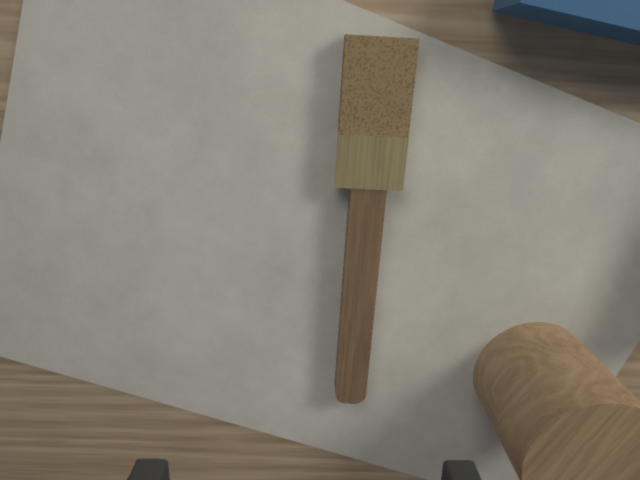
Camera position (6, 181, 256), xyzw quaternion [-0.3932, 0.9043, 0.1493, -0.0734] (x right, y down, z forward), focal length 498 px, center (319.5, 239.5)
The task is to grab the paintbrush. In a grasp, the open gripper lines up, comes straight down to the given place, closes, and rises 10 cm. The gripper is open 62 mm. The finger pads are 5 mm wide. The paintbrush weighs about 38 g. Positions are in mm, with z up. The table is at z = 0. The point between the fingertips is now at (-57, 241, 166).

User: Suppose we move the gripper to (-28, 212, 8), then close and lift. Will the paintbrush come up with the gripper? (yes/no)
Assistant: no

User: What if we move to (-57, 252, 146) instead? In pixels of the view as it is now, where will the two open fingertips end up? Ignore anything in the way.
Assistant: (163, 436) and (393, 437)
